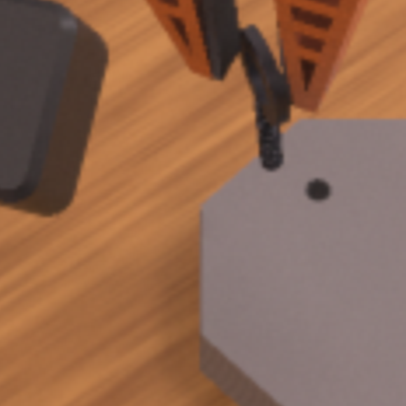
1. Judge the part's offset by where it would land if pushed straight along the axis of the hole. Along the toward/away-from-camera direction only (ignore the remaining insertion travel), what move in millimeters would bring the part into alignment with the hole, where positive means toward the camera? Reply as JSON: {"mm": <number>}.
{"mm": -11}

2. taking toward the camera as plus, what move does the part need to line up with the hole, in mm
-11 mm

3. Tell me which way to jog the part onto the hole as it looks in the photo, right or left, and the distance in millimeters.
Right, 11 millimeters

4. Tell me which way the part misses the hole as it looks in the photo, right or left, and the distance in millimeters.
Left, 11 millimeters

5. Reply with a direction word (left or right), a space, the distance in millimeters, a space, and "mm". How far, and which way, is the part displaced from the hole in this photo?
left 11 mm

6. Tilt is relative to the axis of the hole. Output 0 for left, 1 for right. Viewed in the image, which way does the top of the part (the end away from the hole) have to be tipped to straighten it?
1

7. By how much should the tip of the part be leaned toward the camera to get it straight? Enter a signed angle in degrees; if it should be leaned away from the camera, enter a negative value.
-2°

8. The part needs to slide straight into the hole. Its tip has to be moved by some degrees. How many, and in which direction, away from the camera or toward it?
2 degrees, away from the camera.
